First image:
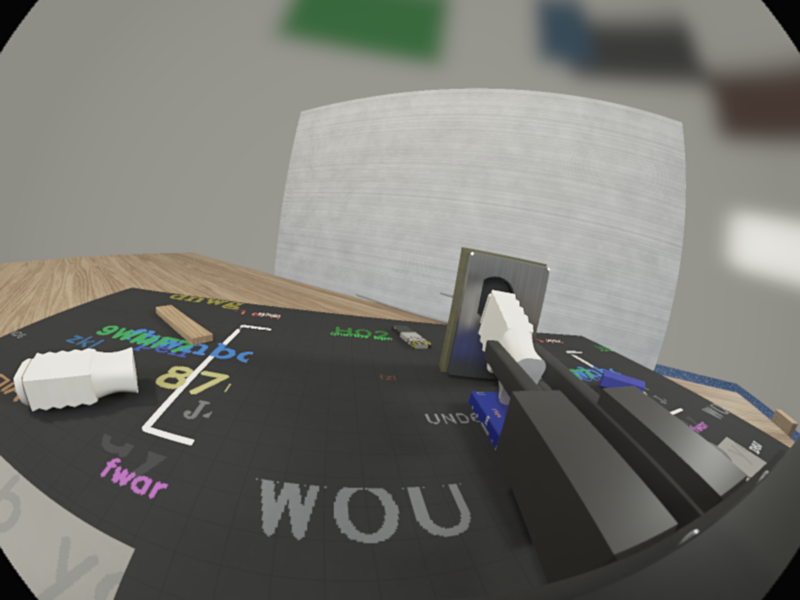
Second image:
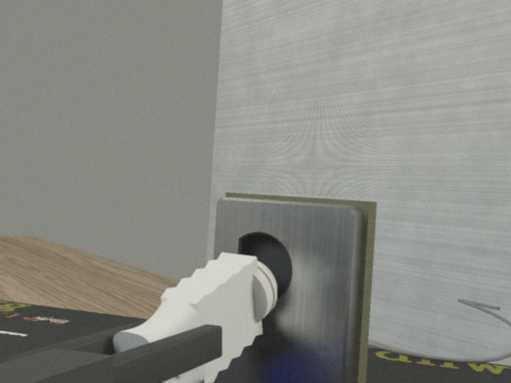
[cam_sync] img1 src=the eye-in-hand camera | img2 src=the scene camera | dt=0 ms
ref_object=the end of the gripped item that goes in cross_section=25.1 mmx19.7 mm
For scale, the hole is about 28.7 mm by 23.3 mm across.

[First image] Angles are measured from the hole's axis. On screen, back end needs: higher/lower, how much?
Higher, 17°
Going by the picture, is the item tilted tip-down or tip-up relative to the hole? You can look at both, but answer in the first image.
tip-up
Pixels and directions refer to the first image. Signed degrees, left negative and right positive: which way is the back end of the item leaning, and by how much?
-4°
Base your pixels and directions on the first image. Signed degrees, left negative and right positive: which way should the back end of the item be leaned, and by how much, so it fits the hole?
+4°
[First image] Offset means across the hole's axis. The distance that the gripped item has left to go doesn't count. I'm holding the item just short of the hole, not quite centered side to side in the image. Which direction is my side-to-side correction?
Rightward.
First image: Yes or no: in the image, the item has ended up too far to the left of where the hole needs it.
Yes
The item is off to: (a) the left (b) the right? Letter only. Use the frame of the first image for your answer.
a
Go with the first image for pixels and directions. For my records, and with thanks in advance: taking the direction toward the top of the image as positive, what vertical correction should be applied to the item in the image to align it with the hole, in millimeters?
+5.6 mm
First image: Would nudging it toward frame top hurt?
No
